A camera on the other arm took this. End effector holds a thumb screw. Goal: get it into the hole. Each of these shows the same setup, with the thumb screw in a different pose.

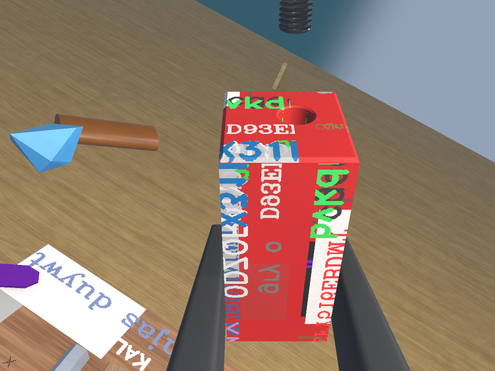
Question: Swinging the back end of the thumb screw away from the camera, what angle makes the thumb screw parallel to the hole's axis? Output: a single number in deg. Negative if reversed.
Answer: -0.5
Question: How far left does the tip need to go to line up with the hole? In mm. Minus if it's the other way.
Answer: -1
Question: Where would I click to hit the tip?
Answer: (294, 28)
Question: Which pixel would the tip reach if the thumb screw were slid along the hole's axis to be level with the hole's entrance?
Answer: (290, 93)
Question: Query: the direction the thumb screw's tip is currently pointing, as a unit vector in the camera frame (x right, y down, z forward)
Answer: [0.01, 0.80, 0.60]
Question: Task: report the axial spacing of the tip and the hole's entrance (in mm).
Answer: 13 mm

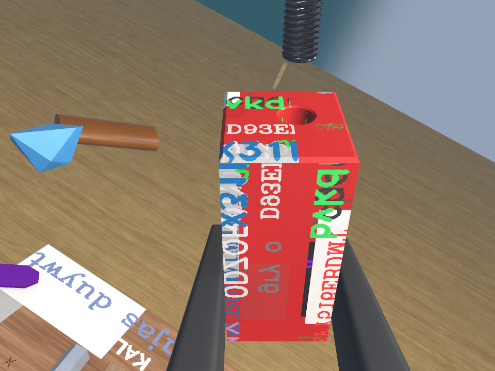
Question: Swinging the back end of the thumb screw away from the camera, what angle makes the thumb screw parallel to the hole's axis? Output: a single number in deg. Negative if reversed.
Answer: 0.2
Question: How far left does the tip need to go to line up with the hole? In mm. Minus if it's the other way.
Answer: 0
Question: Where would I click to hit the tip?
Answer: (299, 56)
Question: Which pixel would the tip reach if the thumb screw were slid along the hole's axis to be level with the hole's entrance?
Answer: (295, 115)
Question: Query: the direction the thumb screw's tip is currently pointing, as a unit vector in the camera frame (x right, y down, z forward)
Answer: [0.00, 0.79, 0.62]
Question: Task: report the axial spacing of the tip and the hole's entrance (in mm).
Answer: 11 mm

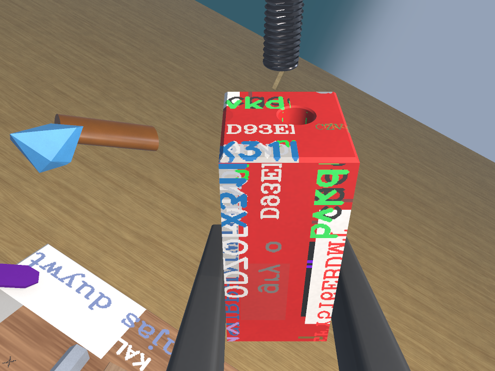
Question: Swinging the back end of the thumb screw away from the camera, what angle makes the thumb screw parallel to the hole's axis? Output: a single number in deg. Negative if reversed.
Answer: 1.2
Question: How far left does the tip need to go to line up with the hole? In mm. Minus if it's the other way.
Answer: -3
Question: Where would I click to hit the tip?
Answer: (280, 64)
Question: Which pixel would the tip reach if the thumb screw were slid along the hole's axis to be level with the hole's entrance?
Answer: (277, 120)
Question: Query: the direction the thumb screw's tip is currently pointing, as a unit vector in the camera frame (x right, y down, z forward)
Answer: [-0.01, 0.78, 0.63]
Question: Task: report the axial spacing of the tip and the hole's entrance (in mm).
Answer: 10 mm

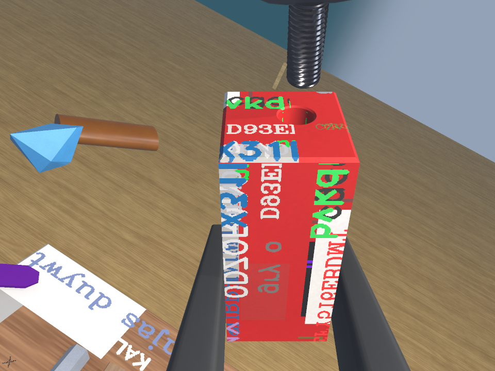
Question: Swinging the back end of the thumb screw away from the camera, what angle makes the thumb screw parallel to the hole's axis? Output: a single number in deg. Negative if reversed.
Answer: 17.3
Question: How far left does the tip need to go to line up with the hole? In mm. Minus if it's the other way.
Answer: 1
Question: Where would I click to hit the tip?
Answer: (303, 77)
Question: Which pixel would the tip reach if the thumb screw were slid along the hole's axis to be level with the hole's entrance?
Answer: (300, 112)
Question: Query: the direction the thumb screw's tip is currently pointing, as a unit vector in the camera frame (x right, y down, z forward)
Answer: [0.04, 0.57, 0.82]
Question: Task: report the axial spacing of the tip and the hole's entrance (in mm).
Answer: 7 mm

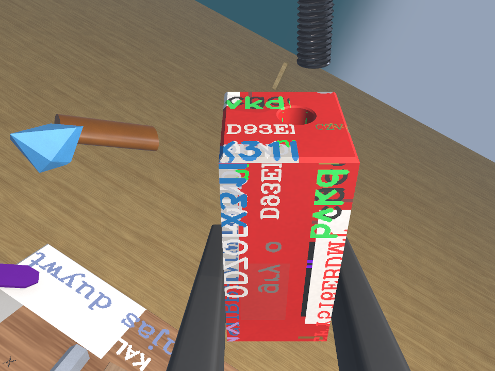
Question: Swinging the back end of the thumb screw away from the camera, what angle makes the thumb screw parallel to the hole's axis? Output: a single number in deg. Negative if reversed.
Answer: -3.5
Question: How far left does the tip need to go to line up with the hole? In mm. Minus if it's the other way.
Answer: 2
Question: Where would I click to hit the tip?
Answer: (313, 63)
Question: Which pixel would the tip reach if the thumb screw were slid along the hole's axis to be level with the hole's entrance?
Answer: (309, 109)
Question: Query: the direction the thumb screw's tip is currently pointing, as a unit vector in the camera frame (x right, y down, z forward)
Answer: [0.05, 0.83, 0.56]
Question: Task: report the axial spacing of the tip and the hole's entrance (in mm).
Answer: 9 mm

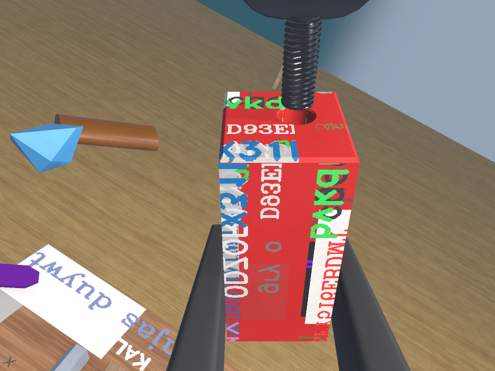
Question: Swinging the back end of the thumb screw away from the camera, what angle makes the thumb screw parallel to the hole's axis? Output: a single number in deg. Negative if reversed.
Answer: 0.0
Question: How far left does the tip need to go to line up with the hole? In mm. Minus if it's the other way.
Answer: 0
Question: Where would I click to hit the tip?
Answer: (297, 103)
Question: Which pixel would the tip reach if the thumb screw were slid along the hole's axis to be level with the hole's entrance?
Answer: (296, 114)
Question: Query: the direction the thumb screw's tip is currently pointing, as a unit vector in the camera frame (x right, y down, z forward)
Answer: [0.00, 0.79, 0.61]
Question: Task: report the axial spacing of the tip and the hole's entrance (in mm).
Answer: 2 mm

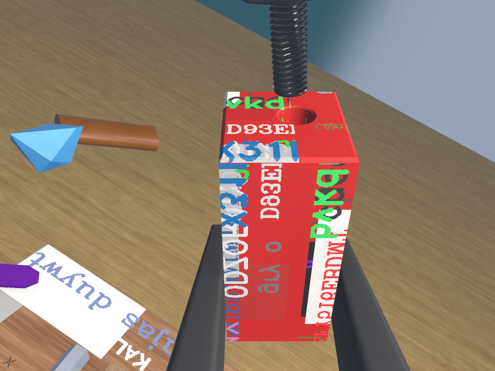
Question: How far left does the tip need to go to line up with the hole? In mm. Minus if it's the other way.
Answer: -1
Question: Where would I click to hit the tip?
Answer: (290, 90)
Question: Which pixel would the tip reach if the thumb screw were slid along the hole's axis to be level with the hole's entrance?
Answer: (289, 115)
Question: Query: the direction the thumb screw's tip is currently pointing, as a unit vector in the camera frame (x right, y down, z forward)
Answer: [0.09, 0.79, 0.61]
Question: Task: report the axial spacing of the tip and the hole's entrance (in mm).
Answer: 5 mm
